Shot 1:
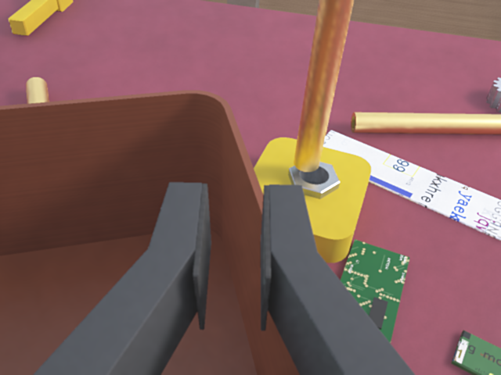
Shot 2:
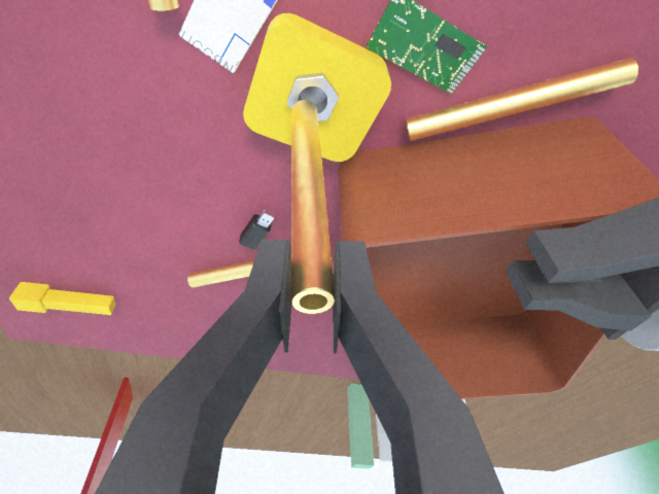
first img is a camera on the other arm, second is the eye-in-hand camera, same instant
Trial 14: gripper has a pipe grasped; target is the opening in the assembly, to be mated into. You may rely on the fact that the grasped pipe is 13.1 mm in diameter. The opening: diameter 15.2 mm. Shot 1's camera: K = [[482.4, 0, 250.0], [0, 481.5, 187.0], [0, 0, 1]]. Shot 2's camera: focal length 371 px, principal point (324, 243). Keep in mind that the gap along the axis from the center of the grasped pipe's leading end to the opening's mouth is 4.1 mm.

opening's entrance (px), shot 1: (314, 174)
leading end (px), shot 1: (306, 163)
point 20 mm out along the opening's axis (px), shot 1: (319, 143)
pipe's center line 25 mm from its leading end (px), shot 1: (313, 124)
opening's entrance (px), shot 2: (312, 101)
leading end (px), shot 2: (304, 112)
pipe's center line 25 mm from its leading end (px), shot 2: (305, 138)
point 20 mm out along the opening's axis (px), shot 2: (311, 120)
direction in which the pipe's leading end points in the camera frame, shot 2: [-0.06, -0.73, 0.68]
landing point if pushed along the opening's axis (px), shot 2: (304, 108)
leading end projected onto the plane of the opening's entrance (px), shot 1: (305, 169)

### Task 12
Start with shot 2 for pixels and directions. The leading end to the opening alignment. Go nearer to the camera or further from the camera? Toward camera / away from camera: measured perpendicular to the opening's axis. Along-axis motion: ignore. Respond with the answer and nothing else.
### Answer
nearer

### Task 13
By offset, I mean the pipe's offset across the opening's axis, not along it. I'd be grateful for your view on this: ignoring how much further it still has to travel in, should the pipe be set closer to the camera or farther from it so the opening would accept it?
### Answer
closer

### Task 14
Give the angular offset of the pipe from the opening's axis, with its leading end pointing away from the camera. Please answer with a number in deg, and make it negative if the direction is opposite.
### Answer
0

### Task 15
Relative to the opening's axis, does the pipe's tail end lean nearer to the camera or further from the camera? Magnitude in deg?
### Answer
0 deg

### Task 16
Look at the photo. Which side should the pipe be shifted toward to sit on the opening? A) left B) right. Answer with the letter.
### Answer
B

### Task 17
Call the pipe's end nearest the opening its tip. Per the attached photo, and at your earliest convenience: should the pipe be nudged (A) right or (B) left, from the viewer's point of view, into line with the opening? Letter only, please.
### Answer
A

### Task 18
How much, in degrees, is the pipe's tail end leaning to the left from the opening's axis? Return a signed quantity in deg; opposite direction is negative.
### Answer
-3
